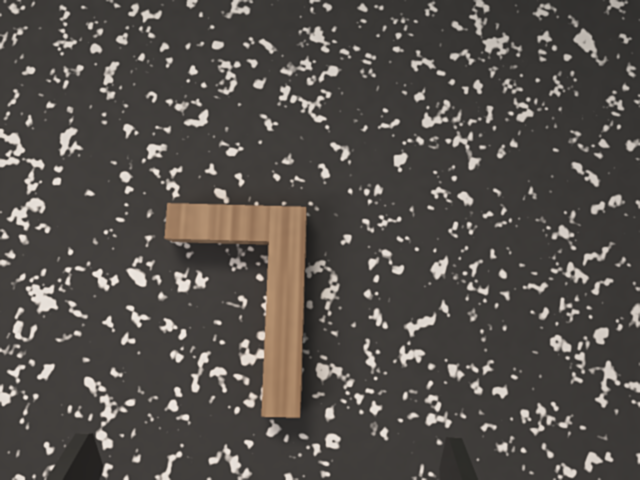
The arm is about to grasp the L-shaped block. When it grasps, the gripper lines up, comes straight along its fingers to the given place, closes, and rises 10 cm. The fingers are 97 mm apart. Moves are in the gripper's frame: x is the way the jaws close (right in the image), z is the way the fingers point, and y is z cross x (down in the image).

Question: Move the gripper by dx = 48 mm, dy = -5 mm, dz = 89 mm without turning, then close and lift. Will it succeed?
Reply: No.

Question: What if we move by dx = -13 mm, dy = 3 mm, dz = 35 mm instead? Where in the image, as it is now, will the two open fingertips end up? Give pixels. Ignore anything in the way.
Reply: (108, 368) and (379, 371)

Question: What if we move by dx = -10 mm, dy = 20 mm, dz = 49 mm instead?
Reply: (140, 374) and (379, 377)
